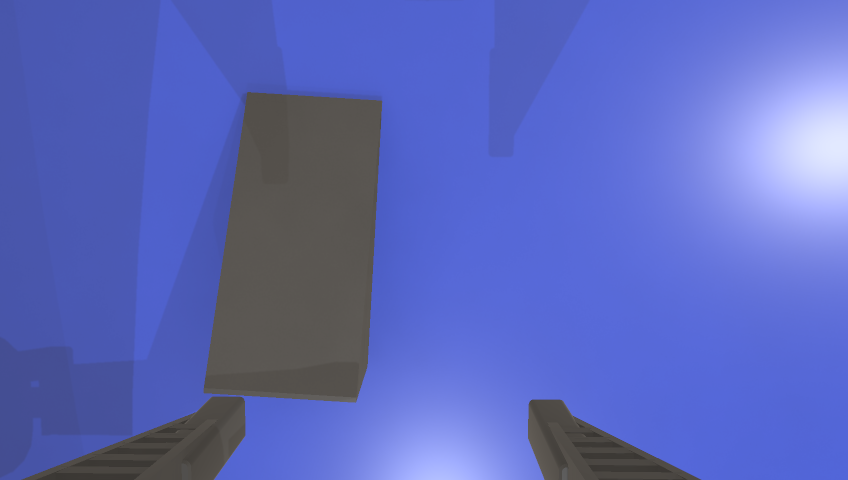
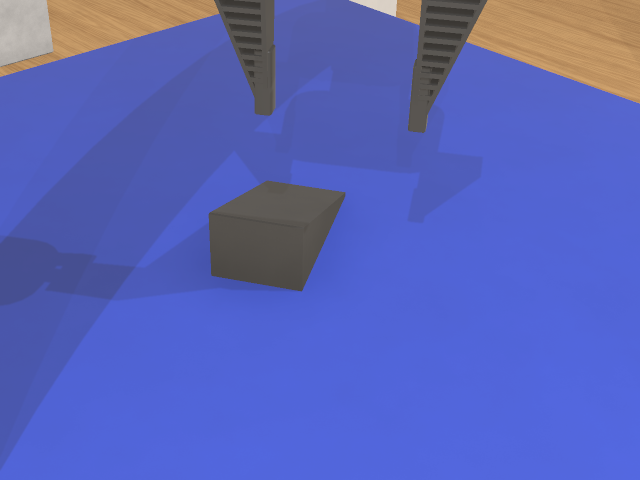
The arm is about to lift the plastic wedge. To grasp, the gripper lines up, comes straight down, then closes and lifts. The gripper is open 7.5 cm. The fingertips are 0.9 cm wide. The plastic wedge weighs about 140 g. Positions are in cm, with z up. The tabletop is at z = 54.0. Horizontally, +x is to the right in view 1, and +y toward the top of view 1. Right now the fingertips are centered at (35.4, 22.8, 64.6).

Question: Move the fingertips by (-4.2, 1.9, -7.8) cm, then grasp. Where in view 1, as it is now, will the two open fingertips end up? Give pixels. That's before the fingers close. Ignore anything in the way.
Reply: (196, 292) and (387, 294)

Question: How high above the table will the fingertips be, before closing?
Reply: 2.8 cm

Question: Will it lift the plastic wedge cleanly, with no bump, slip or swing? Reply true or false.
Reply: true
